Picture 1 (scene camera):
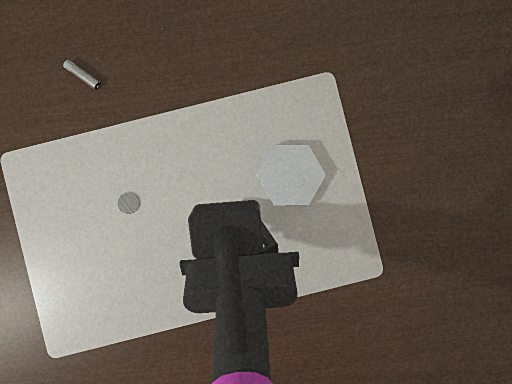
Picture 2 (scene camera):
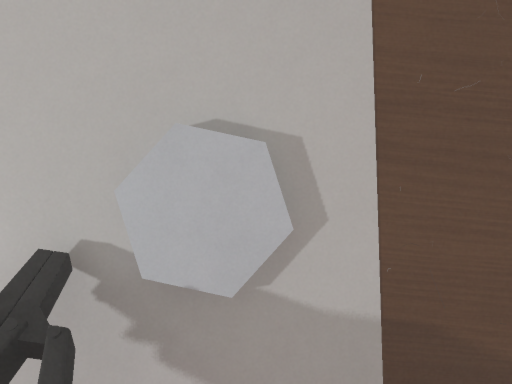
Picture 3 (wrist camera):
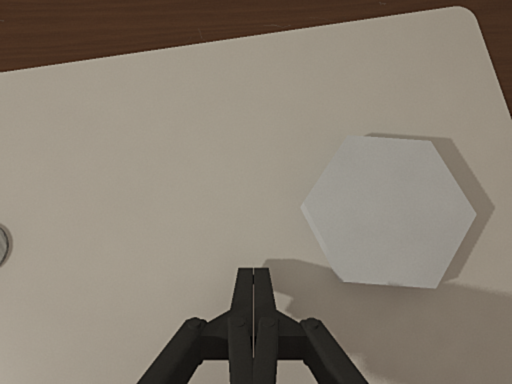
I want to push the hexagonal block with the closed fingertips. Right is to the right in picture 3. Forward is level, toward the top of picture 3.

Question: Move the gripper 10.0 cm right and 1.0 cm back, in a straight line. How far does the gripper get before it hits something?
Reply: About 3.1 cm

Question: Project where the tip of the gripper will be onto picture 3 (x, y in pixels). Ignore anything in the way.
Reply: (483, 300)
